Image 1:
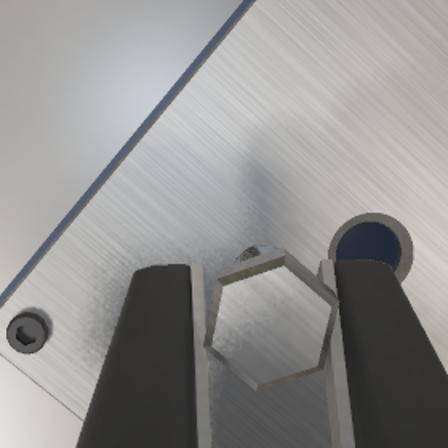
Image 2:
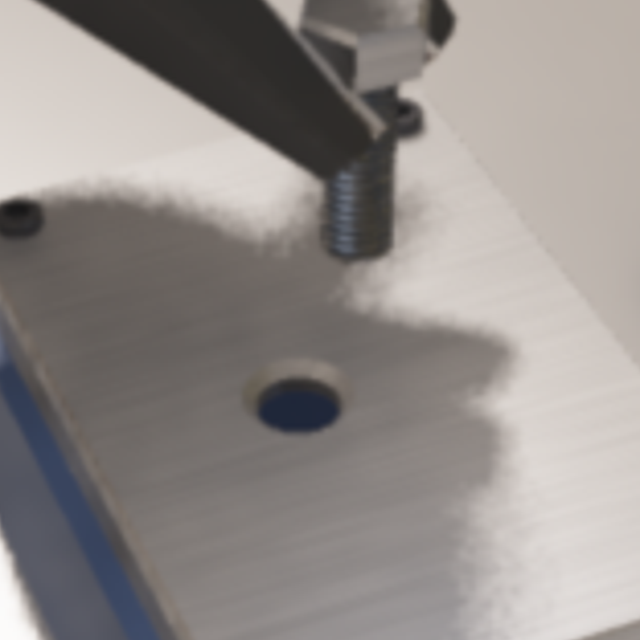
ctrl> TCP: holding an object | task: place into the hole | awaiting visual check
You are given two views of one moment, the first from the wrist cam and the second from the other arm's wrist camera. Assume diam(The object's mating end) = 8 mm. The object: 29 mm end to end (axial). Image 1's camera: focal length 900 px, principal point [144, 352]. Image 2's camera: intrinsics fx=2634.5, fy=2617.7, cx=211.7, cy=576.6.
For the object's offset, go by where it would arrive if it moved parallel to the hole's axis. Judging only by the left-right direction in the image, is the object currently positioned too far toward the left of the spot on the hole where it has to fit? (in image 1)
Yes

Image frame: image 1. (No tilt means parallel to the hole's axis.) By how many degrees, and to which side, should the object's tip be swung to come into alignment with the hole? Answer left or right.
4 degrees, left

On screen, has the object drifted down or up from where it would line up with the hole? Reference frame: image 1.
Down

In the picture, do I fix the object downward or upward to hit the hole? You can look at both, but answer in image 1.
Fix it upward in the picture.
